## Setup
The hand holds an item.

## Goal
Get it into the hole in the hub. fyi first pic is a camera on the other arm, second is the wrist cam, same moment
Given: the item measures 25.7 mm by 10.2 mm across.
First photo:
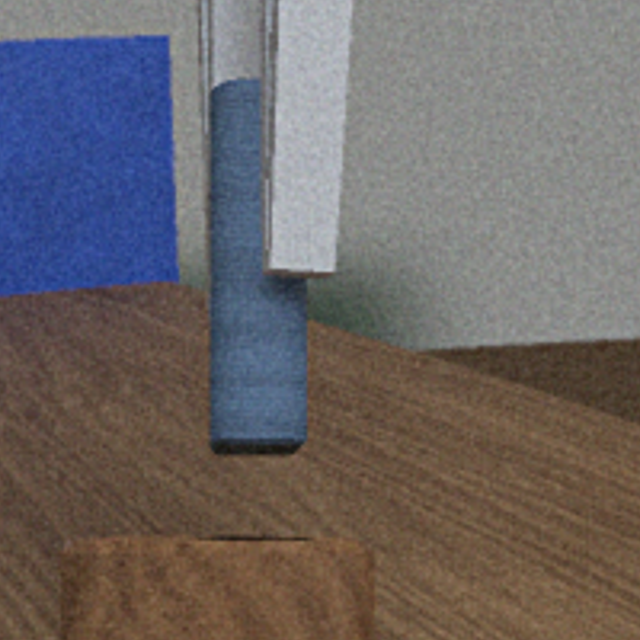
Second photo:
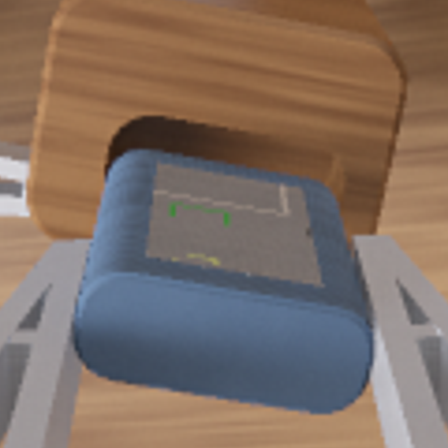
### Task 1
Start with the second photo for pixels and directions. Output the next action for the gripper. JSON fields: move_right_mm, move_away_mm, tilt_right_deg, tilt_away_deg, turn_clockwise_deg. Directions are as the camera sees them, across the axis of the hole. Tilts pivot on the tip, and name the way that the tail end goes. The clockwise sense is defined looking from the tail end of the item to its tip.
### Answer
{"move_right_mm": 0.5, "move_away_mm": -0.1, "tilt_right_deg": 0, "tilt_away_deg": 0, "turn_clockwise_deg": 0}
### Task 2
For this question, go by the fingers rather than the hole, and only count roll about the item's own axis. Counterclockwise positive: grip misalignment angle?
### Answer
-11°
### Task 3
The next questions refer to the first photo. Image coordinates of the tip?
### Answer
(255, 450)
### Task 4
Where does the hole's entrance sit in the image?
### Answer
(254, 538)
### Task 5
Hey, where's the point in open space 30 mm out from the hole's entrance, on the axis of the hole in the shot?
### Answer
(253, 273)
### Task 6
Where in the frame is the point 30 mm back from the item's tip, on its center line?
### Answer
(255, 189)
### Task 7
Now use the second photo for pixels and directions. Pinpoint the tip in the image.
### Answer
(221, 206)
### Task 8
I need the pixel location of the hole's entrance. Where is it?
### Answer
(225, 180)
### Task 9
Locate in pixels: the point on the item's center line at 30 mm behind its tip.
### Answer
(223, 307)
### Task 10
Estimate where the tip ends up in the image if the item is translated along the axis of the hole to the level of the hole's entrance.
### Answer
(220, 180)
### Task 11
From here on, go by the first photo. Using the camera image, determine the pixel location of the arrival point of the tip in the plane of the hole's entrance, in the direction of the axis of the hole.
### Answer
(255, 538)
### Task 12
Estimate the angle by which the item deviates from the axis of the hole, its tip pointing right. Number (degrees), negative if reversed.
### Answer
0
